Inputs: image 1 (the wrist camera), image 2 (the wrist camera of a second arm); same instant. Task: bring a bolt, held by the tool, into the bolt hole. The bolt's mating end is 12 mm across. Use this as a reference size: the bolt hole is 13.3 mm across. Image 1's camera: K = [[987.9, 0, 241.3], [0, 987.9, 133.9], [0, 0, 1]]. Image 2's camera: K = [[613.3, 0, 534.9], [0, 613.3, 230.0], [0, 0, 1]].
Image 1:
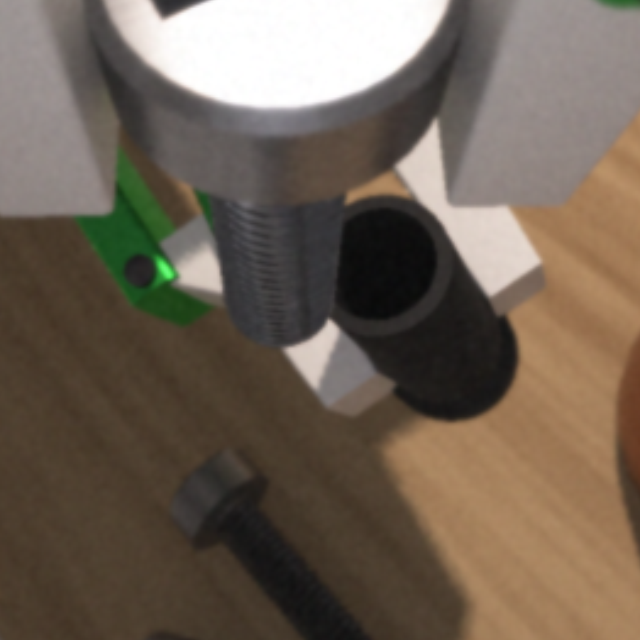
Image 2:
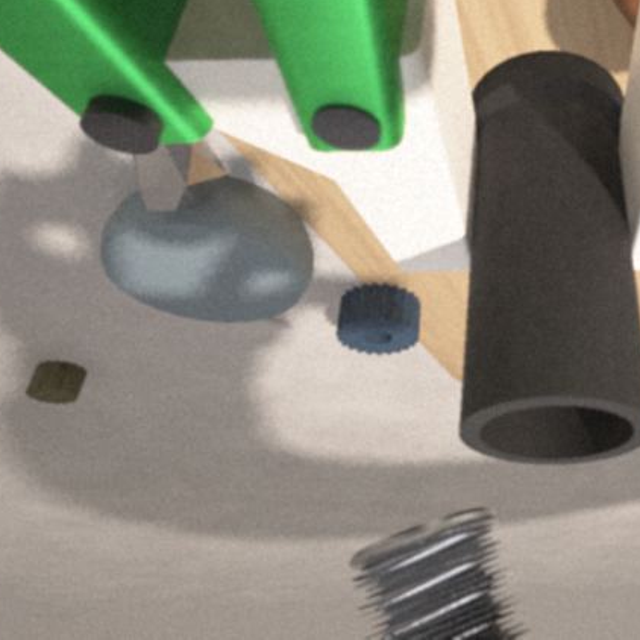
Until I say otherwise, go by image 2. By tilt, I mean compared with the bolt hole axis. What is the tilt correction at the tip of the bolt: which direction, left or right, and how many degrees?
Right, 19°
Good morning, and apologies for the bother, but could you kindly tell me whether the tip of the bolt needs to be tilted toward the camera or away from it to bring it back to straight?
Away
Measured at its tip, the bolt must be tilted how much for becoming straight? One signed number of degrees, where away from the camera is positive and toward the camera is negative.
+7°
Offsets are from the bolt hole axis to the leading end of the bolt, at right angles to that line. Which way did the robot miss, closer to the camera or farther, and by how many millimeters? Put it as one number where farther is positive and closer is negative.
+1.0 mm
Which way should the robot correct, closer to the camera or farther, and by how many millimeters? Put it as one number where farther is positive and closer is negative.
-1.0 mm
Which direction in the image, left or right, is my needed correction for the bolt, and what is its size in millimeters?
Right, 10.6 mm
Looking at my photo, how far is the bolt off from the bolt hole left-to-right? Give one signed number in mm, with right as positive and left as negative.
-10.6 mm
